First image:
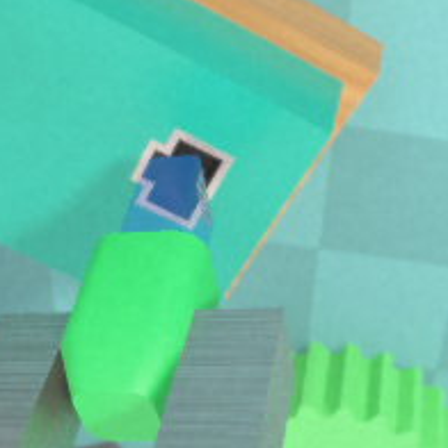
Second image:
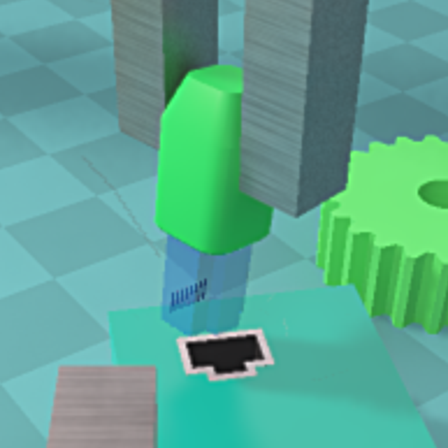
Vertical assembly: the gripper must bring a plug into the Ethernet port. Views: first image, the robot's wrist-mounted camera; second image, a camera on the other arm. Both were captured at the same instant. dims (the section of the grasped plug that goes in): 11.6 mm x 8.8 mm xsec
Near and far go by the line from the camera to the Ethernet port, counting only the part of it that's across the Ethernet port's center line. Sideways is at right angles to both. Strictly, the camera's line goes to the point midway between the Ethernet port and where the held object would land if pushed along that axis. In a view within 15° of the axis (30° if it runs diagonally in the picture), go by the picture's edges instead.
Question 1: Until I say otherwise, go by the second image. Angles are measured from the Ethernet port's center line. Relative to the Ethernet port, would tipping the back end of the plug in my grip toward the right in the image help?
No
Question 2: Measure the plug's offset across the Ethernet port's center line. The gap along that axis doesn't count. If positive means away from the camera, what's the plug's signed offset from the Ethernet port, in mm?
-1 mm
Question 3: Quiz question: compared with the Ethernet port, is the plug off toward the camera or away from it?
Toward it
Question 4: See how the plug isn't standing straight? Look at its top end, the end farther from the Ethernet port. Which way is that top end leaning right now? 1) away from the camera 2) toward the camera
1
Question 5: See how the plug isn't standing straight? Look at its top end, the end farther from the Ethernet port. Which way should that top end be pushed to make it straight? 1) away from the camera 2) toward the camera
2
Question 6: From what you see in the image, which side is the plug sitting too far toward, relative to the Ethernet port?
The left
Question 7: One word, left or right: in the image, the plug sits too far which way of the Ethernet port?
left
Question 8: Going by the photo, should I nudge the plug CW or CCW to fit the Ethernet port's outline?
Nudge it 34° CW.
